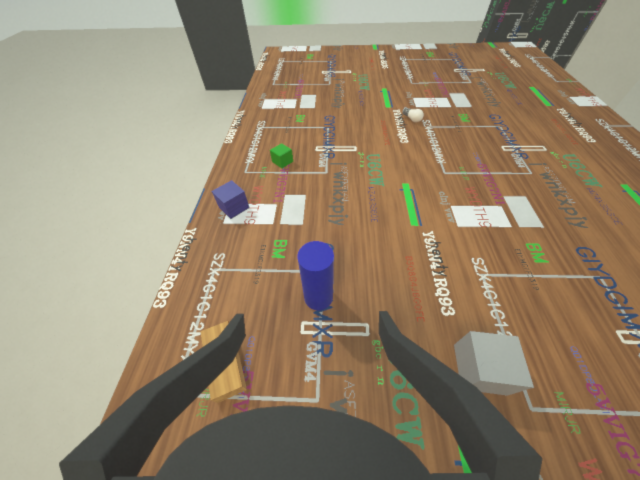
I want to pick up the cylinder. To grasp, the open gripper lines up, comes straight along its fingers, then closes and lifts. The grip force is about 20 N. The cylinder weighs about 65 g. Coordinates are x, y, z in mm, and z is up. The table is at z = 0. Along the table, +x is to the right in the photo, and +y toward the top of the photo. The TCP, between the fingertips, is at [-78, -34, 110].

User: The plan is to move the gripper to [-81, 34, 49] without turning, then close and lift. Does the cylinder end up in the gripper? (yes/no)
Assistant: yes
